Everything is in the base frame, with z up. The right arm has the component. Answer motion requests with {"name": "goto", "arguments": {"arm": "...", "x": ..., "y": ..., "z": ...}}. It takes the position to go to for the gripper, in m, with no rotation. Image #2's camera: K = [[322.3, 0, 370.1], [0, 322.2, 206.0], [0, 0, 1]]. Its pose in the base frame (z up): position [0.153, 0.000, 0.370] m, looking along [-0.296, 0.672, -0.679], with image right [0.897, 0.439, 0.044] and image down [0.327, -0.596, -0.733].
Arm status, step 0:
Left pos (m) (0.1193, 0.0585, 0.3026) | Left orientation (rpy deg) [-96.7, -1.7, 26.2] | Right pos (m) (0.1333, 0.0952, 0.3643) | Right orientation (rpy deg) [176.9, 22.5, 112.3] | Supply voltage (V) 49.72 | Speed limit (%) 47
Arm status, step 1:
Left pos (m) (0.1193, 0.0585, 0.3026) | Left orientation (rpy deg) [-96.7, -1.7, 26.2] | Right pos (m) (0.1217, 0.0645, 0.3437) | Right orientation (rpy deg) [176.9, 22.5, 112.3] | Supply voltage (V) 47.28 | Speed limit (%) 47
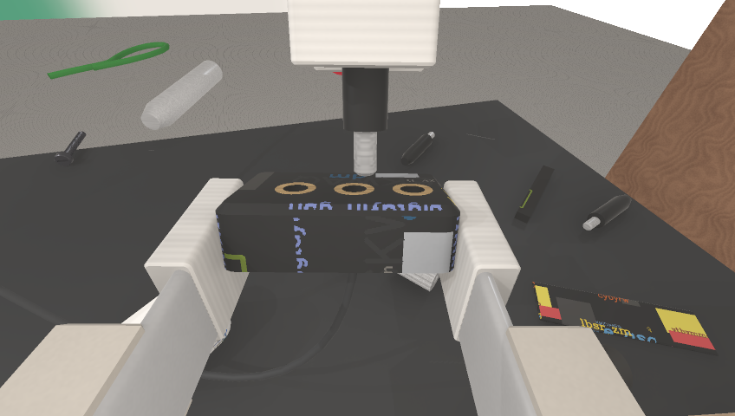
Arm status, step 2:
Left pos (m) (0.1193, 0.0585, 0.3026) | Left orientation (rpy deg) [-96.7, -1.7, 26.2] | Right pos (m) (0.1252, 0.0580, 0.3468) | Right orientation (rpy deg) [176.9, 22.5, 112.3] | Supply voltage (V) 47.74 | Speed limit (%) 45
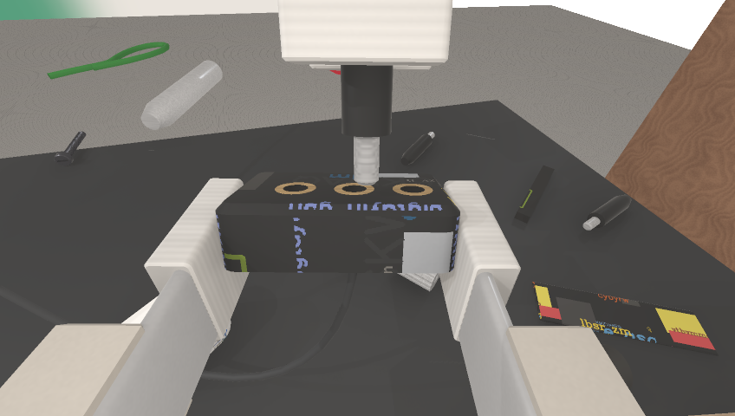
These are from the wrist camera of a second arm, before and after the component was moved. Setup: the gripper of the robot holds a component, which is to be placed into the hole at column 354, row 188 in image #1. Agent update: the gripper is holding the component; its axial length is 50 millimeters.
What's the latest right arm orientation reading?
[176.9, 22.5, 112.3]
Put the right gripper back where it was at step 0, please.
{"name": "goto", "arguments": {"arm": "right", "x": 0.1333, "y": 0.0952, "z": 0.3643}}
